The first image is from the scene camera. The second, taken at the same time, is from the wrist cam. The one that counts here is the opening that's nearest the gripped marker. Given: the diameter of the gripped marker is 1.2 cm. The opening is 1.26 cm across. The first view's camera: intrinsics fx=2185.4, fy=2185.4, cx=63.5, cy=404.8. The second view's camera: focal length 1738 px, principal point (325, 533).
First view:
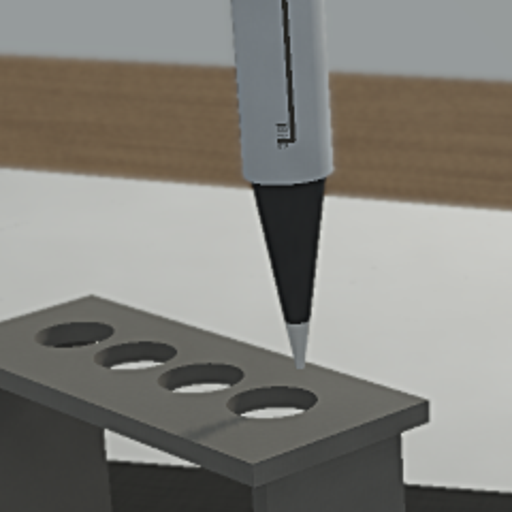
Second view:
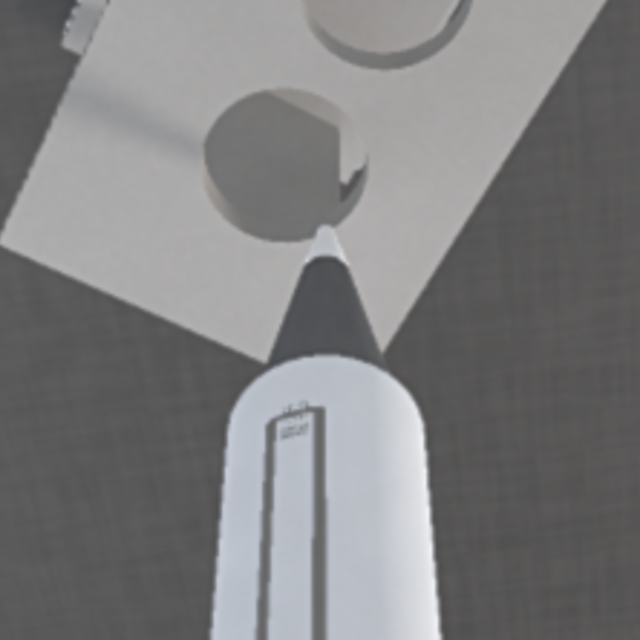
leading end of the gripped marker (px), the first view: (300, 367)
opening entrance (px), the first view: (271, 401)
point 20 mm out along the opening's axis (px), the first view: (262, 262)
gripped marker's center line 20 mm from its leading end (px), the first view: (291, 227)
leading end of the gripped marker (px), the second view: (325, 232)
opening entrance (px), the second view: (284, 167)
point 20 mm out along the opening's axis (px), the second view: (278, 300)
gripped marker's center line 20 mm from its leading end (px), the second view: (325, 375)
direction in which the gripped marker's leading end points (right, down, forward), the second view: [0.00, -0.60, 0.80]
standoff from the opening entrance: 4.2 mm
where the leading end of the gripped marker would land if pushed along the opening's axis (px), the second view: (325, 207)
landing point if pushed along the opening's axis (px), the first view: (302, 395)
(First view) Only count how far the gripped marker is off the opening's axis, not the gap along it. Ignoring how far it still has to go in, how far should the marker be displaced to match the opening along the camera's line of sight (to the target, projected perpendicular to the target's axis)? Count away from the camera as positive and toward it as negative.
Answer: -1.6 mm
